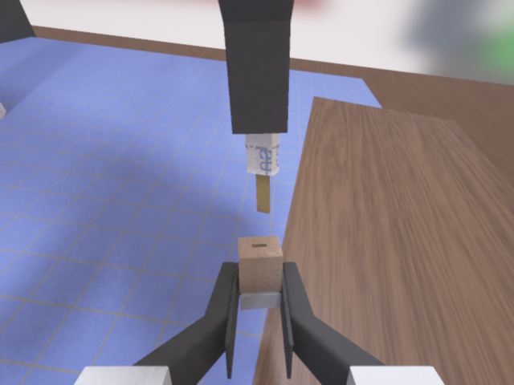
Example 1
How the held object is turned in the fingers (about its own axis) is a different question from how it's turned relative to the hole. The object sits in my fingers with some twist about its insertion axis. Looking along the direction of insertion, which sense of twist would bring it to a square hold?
Counterclockwise

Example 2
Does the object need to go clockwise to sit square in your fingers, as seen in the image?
No

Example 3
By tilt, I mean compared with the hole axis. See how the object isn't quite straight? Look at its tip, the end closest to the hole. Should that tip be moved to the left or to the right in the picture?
Left

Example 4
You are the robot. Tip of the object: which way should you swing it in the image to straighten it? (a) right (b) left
b

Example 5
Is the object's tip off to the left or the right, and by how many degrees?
The right, 2°

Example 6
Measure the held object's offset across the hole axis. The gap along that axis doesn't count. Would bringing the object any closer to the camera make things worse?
No

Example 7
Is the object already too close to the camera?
No

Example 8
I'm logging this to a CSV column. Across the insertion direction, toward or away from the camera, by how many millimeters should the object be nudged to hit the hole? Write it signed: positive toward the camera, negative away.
3.1

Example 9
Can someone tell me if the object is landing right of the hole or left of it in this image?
It's landing right of it.

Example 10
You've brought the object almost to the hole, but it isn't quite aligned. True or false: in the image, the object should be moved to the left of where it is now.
True

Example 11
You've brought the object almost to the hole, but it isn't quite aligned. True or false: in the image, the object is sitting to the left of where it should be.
False

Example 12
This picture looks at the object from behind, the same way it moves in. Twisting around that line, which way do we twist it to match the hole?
Counterclockwise.

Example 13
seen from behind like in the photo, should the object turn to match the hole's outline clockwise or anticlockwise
anticlockwise
